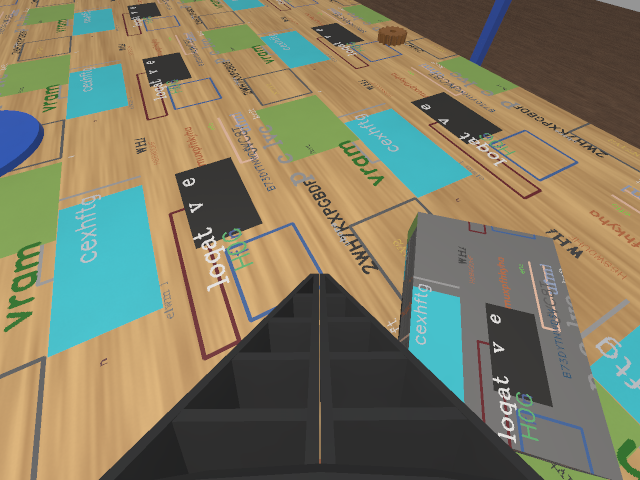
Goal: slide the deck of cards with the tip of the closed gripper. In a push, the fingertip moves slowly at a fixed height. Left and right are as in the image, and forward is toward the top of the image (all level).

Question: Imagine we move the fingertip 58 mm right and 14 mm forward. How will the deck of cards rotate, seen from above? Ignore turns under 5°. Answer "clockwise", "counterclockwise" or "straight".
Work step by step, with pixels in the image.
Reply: The push goes from (319, 284) to (444, 256).
In the image, it goes mostly right.
The center of mass is at (480, 316). Projected to the push's height, it's at (484, 313).
The push's line passes above the center of mass.
Pushing right, above the center of mass, turns it clockwise.
Answer: clockwise
